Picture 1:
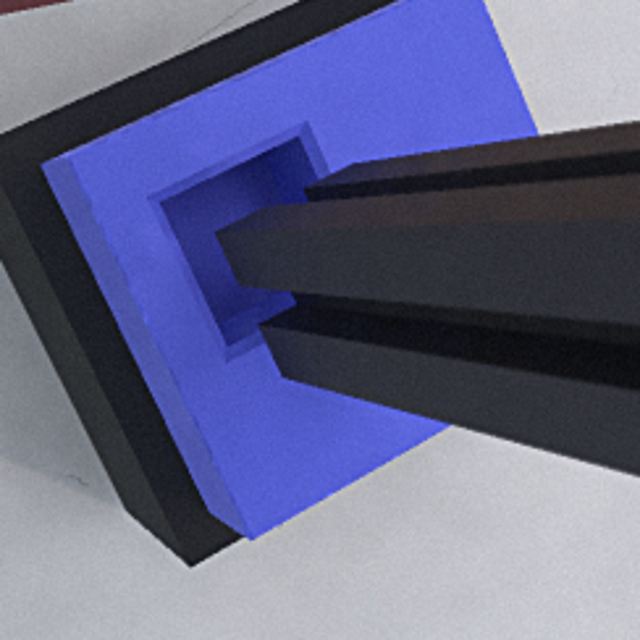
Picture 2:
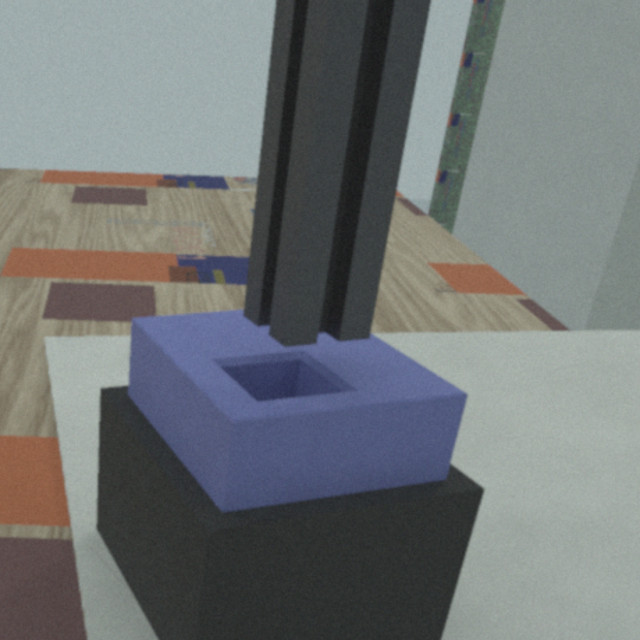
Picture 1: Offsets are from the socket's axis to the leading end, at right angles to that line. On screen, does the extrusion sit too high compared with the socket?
No
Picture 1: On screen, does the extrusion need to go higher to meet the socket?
Yes
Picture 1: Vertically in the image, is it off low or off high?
Low
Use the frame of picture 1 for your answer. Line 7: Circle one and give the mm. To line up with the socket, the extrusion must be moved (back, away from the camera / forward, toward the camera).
Forward, toward the camera, 3.7 mm
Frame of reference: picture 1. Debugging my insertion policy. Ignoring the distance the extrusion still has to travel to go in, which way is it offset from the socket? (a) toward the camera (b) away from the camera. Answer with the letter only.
b
